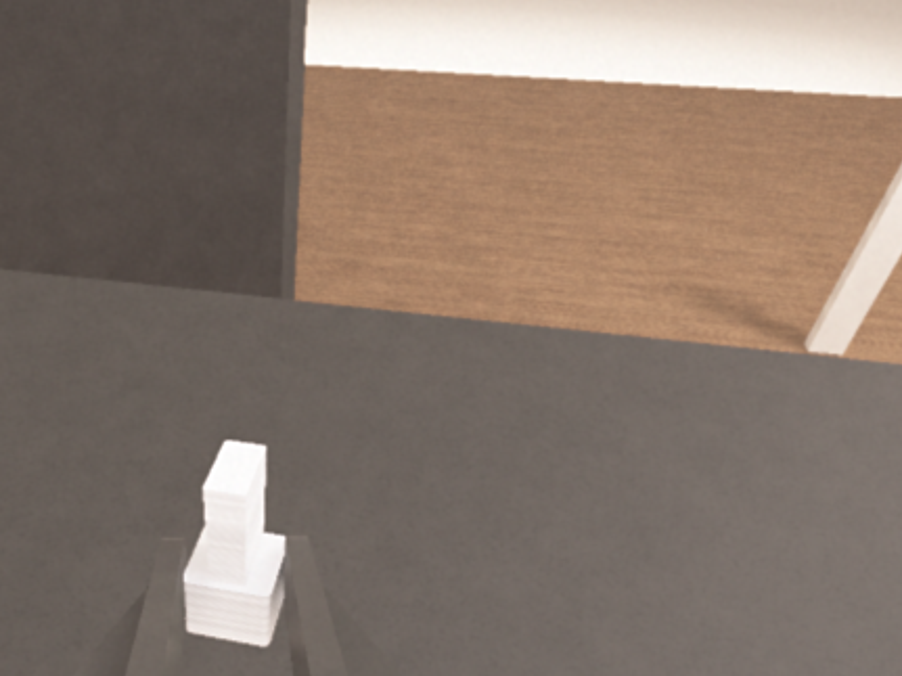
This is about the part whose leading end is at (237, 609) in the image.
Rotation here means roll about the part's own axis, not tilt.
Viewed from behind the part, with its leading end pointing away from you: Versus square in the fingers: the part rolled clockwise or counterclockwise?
Clockwise
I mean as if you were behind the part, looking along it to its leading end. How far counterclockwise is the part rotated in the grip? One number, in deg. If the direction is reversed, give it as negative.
-15
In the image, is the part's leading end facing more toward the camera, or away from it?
Away
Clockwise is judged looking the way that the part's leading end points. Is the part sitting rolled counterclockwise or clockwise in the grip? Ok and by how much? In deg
15° clockwise
